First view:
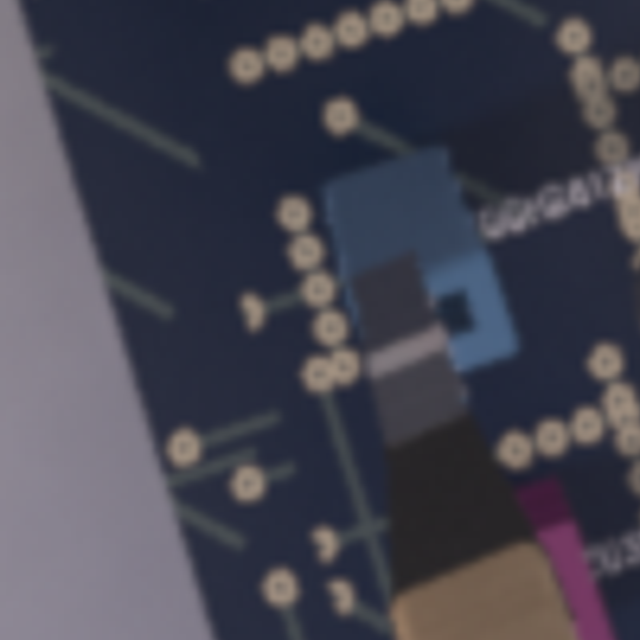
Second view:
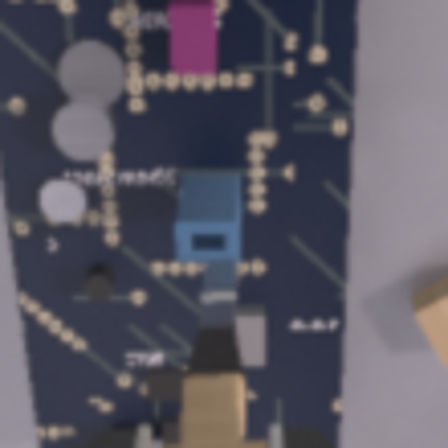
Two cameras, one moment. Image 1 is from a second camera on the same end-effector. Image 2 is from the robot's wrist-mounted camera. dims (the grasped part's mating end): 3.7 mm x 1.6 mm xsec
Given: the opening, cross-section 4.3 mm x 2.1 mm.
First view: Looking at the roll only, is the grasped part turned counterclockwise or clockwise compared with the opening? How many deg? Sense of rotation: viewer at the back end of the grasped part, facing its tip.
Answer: counterclockwise, 4°

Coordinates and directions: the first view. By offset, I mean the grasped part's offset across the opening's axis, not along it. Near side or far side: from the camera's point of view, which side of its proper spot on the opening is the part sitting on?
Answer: Near side

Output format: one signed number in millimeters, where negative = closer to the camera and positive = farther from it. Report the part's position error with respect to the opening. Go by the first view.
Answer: -2.7

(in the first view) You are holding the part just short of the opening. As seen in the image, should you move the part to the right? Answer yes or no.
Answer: Yes

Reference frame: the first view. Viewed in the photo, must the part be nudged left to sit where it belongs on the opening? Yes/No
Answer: No
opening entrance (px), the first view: [432, 321]
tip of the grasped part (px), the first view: [387, 277]
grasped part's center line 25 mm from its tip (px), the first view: [472, 582]
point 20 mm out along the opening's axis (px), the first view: [508, 561]
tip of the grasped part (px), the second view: [221, 264]
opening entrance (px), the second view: [208, 242]
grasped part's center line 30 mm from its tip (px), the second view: [213, 407]
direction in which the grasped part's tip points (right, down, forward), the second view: [0.00, -0.58, 0.82]
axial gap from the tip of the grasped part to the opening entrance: 0.1 mm
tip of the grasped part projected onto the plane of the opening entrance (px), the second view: [221, 264]
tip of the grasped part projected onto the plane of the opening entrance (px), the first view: [386, 276]
